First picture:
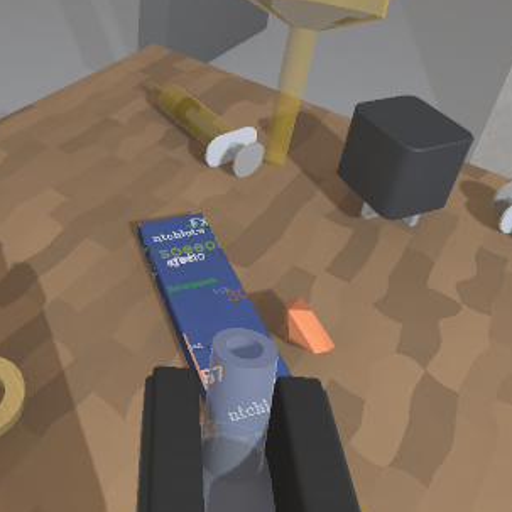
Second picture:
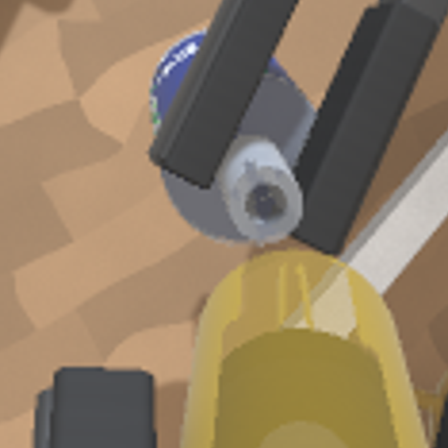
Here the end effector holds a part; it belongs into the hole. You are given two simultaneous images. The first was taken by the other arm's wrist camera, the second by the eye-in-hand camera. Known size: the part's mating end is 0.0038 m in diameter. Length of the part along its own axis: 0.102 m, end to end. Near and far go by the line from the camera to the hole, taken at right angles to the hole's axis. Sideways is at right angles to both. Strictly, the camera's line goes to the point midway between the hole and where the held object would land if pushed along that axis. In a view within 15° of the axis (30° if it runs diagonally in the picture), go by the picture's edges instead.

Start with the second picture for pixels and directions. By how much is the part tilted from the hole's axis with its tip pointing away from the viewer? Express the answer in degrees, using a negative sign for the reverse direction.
3
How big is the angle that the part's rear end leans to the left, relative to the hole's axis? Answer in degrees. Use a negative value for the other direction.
6
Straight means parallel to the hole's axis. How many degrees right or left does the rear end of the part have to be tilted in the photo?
6° right.
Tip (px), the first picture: (272, 163)
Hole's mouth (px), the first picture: (245, 347)
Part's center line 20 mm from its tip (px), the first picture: (306, 18)
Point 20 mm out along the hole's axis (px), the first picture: (261, 222)
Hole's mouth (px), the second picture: (266, 204)
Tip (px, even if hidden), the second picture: (292, 276)
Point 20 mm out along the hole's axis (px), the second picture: (287, 251)
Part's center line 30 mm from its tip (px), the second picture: (299, 389)
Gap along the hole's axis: 28.7 mm
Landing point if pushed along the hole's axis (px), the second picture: (260, 205)
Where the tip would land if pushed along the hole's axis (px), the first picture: (248, 345)
